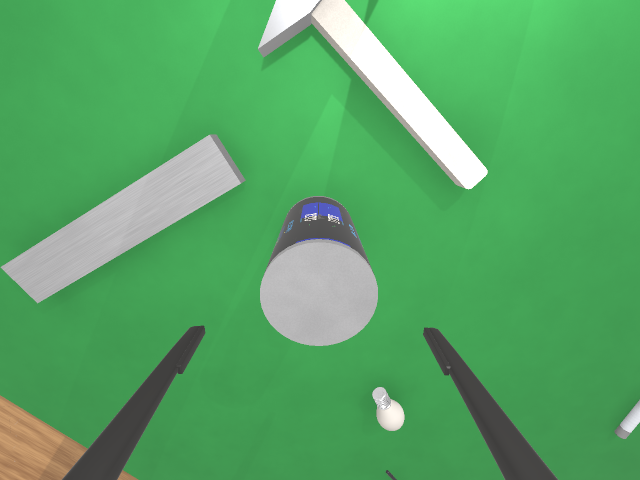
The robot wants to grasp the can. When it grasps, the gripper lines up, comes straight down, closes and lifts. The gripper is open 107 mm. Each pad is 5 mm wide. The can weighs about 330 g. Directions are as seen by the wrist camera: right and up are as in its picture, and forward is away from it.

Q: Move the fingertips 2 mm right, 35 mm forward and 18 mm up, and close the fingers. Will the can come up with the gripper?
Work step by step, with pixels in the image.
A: Open fingertips: (231, 281) and (407, 283)
Their height above the table: 106 mm
Way in: clear.
The fingers overlap it by 16 mm from their tips.
Width at the pads: 65 mm
Once gripped, the pads press on it head-on.
Weight: about 330 g
Center of mass: (318, 255), 1 mm horizontally from the middle of where it's gripped
The pads can hold that.
Answer: Yes

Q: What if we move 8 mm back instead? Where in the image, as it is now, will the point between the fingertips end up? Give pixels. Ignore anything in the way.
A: (313, 334)

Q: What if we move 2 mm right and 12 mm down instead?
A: (319, 354)

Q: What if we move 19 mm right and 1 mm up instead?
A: (353, 328)

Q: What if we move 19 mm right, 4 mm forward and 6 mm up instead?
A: (353, 314)

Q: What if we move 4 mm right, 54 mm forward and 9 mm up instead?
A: (322, 291)

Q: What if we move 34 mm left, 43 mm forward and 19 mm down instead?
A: (262, 339)

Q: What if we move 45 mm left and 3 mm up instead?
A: (223, 324)

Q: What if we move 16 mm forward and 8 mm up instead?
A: (315, 306)
